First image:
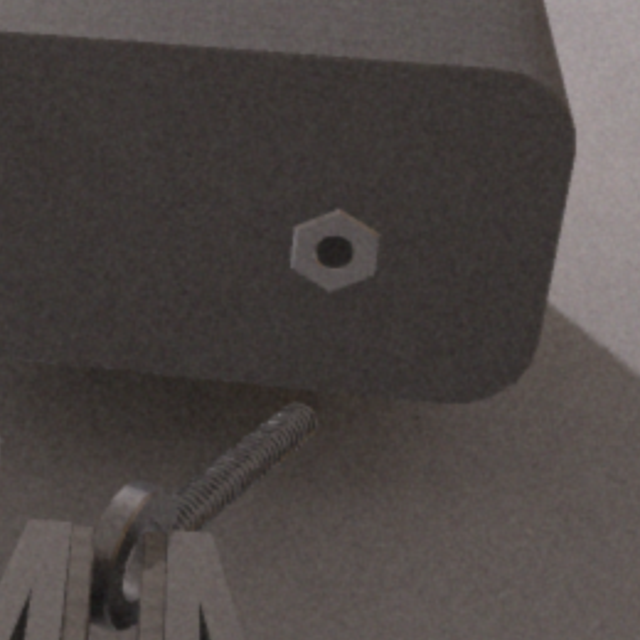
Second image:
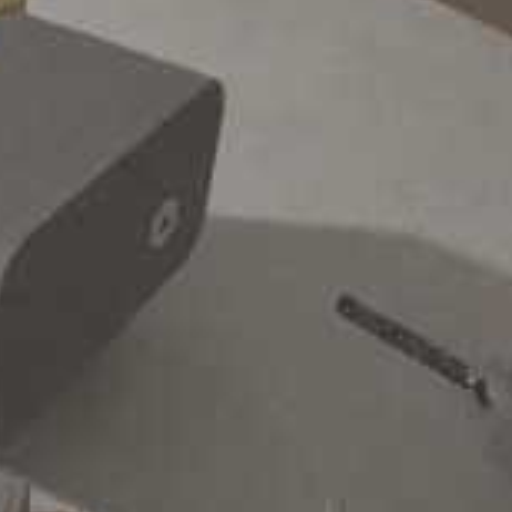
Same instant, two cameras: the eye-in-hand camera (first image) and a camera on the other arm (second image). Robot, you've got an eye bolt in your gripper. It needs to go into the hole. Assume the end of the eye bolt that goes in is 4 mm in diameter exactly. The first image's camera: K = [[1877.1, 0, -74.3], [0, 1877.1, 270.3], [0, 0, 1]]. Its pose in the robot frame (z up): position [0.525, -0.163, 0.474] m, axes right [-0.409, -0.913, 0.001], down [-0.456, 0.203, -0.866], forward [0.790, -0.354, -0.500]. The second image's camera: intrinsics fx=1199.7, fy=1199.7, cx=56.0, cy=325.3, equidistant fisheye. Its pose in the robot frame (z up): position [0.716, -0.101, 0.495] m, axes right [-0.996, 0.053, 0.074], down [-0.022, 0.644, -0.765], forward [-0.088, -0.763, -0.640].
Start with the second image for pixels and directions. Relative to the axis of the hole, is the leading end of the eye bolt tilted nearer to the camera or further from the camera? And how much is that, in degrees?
Further, 25 deg

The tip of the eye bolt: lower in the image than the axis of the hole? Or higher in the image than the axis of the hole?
Lower

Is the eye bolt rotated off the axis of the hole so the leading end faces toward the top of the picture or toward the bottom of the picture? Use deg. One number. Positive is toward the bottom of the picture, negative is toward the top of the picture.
-6

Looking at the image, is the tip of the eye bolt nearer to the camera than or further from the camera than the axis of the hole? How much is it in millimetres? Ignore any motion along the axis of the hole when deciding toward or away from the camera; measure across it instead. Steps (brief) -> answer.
The second image: leading end at (342, 303), hole at (165, 224)
The first image: leading end at (299, 420), hole at (334, 253)
Let g be the gap along the axis, d the offset away from the second image's camera, and s the offset downward in the second image
s ≈ 0.8 mm
In the second image it looks 34.0 mm out along the axis: 0.95 g + 0.32 d = 34.0
In the first image it looks -3.1 mm across the axis (right is positive): 0.74 d - 0.67 s = -3.1
Solving: g = 37.0 mm, d = -3.5 mm
So: Nearer, 3.5 mm

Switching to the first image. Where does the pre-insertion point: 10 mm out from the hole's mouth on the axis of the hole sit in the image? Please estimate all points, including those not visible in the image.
(333, 297)

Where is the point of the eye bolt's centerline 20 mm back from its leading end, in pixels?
(209, 493)

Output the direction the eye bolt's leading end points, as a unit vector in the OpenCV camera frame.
[0.56, -0.26, 0.79]

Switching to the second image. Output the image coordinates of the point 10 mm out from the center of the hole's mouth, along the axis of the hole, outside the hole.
(212, 244)

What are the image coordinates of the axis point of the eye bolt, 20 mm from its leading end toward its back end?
(428, 353)

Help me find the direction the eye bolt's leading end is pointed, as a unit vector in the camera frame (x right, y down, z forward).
[-0.57, -0.43, 0.70]

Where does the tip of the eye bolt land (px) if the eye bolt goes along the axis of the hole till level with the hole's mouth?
(157, 226)

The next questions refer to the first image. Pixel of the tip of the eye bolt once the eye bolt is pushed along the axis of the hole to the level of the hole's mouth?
(306, 238)

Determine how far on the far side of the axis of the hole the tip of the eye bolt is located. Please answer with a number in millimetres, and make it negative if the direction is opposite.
-1.8
